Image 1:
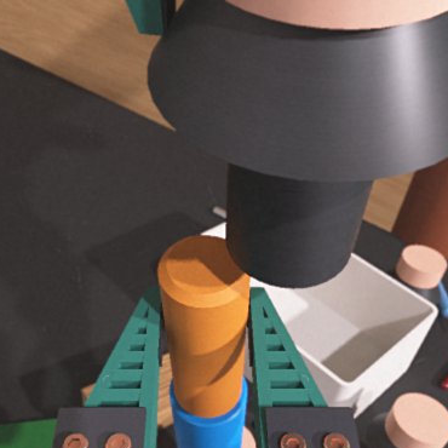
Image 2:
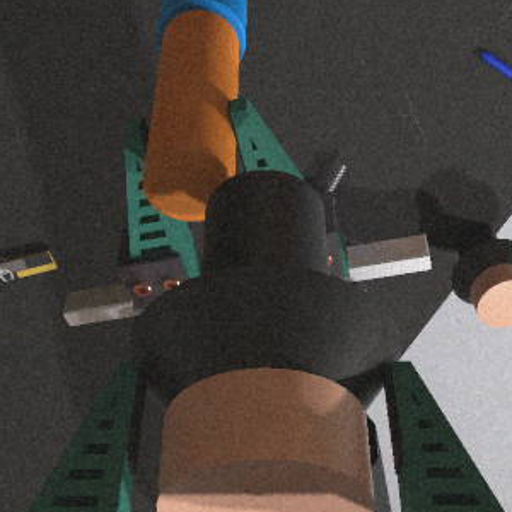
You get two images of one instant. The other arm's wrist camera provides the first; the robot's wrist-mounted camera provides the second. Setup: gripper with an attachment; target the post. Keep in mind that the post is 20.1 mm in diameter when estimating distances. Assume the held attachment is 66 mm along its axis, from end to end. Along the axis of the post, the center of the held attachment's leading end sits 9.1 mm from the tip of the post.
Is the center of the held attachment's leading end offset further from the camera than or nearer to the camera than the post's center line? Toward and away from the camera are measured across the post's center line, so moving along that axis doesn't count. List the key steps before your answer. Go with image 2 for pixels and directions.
Image 2: leading end at (264, 215), post at (188, 193)
Image 1: leading end at (288, 239), post at (204, 263)
Let g be the gap along the axis, d the offset away from image 2's camera, and s the offset to the right in image 2
s ≈ 16.4 mm
In image 2 it looks 2.7 mm out along the axis: 0.67 g + 0.74 d - 0.05 s = 2.7
In image 1 it looks 4.3 mm out along the axis: 0.63 g - 0.74 d - 0.24 s = 4.3
Solving: g = 9.0 mm, d = -3.4 mm
Final answer: Nearer

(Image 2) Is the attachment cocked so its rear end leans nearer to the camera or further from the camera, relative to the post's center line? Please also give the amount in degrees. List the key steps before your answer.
If it were straight, the attachment would be seen about 43° from end-on
It's seen about 43° from end-on
Its rear end leans 43 - 43 = 0°
Final answer: 0 degrees

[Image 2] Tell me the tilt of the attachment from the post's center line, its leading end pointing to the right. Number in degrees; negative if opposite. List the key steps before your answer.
Leading end at (264, 215)
50 mm back along its center line: (265, 421)
If it were straight, that would be at (265, 421)
The difference has a component of 0.0 px to the right
At about 5.94 px/mm, that's 0.0 / 5.94 = 0.0 mm
Its rear end leans asin(0.0 / 50) = 0° that way
Final answer: 0

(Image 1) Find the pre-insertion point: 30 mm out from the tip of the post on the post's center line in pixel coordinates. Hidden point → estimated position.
(201, 149)

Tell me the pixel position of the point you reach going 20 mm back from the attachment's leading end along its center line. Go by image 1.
(301, 159)

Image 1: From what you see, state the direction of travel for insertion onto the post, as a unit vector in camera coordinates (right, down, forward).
[0.02, 0.59, 0.80]

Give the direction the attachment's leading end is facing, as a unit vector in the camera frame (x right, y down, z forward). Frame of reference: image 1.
[0.02, 0.59, 0.80]

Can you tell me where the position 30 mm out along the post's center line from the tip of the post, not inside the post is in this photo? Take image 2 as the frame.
(179, 298)

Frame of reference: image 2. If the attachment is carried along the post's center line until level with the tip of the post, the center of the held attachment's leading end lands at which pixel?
(264, 186)

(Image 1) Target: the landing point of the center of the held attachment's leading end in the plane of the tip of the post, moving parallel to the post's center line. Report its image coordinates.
(283, 268)
